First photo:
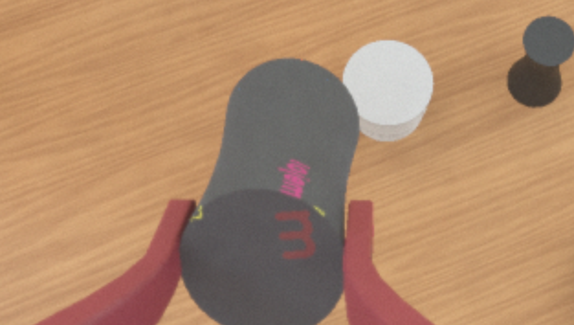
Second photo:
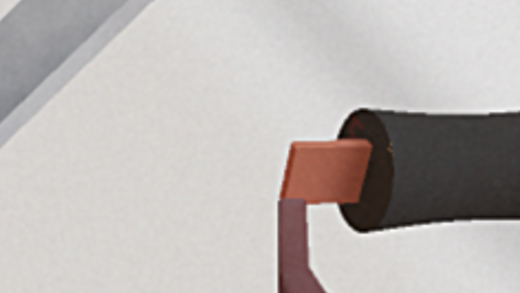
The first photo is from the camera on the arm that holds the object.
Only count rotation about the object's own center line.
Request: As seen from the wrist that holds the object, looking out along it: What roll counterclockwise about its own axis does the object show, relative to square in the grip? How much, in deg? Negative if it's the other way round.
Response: 6
